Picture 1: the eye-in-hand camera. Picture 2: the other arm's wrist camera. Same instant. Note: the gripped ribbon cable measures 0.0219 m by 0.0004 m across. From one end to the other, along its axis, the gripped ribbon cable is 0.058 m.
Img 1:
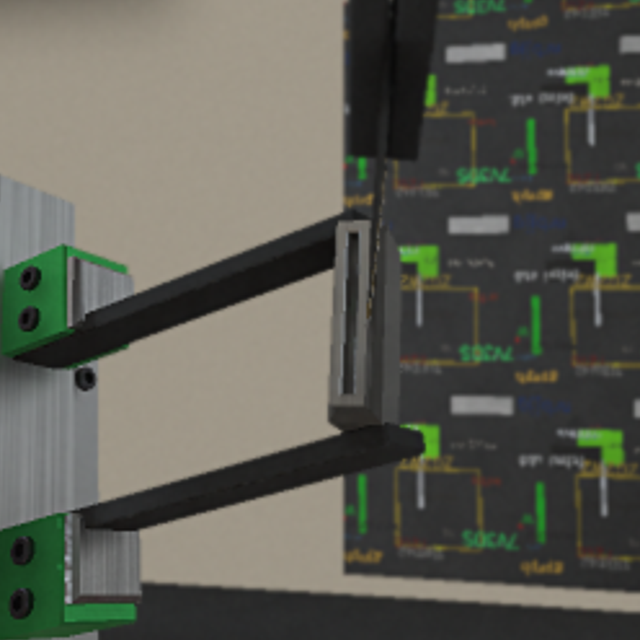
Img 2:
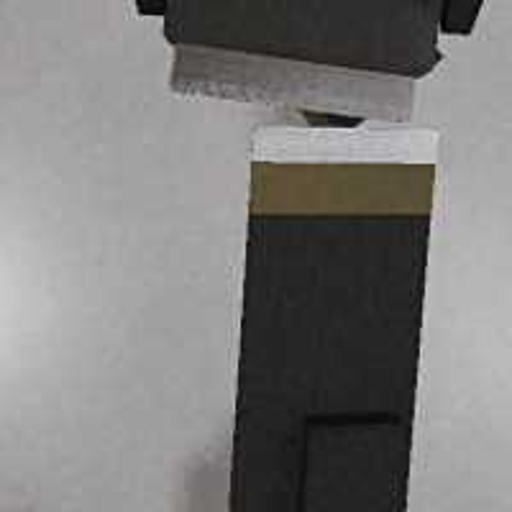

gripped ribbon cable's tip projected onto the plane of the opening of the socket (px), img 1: [376, 256]
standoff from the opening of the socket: 1.3 mm
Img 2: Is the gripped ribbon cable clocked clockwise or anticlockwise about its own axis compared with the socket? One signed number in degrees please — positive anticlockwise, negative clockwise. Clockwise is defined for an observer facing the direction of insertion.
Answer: -4
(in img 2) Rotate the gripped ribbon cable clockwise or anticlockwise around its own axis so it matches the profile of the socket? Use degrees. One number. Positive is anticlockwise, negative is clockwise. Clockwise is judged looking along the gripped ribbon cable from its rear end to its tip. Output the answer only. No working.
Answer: 4
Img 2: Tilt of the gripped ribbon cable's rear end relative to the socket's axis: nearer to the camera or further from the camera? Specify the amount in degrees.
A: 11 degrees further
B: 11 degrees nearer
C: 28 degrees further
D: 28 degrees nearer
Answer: A
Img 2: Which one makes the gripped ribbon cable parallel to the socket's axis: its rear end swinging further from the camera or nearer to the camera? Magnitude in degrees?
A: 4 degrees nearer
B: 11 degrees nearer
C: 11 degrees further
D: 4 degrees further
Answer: B
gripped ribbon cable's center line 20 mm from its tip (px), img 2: [335, 297]
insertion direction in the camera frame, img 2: [0.13, -0.99, 0.10]
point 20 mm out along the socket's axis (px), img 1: [320, 271]
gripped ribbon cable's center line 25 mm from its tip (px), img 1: [380, 174]
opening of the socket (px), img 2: [289, 107]
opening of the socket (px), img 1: [350, 309]
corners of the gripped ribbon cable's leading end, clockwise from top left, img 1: [381, 187], [384, 187], [369, 324], [365, 324]
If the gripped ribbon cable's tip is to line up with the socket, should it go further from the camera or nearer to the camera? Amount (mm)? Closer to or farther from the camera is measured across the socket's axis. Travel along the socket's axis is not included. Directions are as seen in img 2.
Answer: 5.0 mm nearer
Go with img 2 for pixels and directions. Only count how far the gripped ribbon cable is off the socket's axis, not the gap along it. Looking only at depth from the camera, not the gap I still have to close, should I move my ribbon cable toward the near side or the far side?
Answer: Toward the near side.
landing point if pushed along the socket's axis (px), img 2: [349, 116]
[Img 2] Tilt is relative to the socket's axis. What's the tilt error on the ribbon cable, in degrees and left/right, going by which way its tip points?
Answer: 3° left
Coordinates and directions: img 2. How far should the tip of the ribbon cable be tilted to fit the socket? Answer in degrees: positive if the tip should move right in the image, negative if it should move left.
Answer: +3°
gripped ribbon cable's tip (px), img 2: [348, 127]
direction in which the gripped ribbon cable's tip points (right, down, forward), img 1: [-0.03, 0.47, 0.88]
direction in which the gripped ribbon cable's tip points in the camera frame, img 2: [0.07, -0.99, -0.10]
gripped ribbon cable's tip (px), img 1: [375, 253]
